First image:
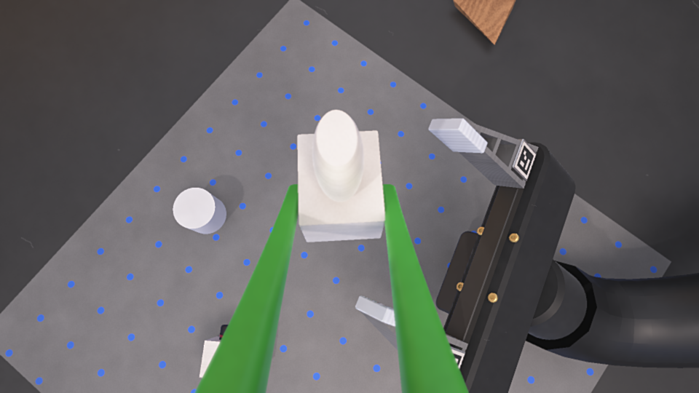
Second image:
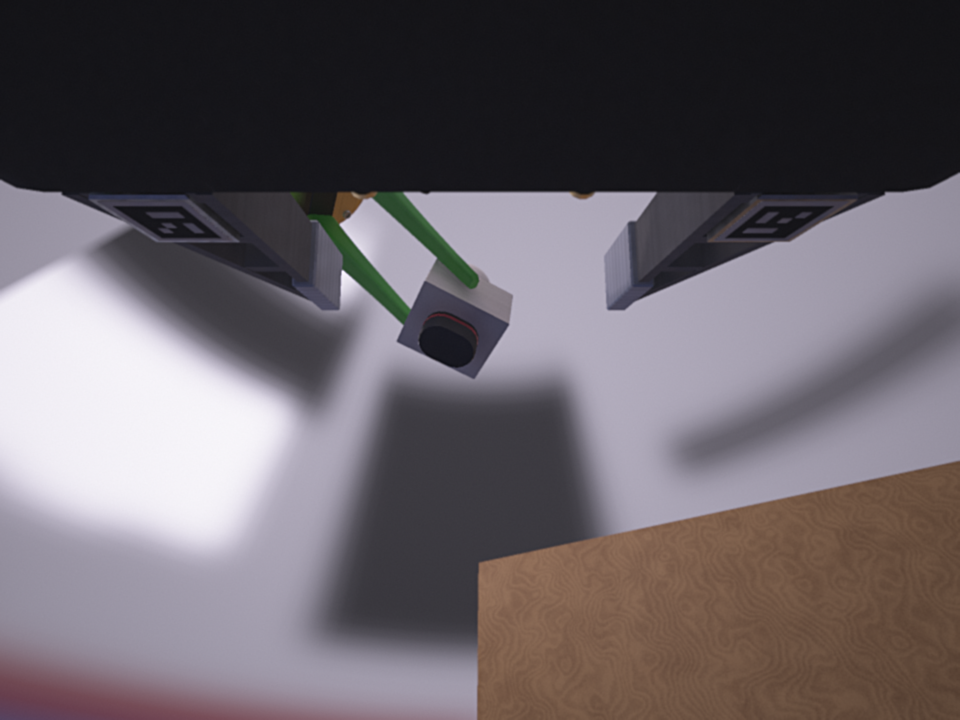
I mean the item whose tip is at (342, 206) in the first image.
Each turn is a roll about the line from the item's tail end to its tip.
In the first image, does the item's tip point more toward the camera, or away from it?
Away
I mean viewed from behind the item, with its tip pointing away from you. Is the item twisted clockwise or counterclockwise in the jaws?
Counterclockwise
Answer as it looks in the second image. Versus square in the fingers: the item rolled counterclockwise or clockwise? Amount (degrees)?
Clockwise, 3°
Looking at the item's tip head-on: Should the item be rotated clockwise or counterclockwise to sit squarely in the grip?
Counterclockwise
